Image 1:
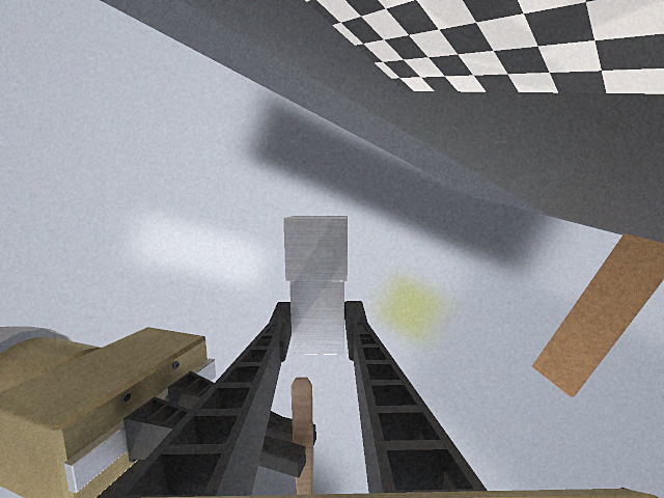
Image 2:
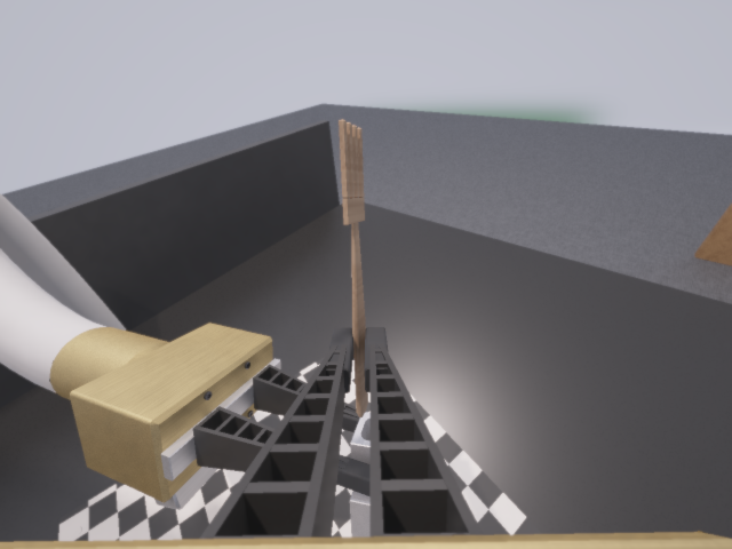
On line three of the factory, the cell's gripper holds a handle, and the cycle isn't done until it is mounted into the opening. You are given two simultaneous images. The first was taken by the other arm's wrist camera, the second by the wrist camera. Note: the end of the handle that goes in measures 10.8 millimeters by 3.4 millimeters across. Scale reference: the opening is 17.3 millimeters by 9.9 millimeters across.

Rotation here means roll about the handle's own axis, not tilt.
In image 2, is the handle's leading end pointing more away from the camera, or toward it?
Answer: Away
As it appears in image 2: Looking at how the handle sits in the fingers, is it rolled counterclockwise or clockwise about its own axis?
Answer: Clockwise
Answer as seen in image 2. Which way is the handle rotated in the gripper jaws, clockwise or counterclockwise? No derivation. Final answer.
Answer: Clockwise
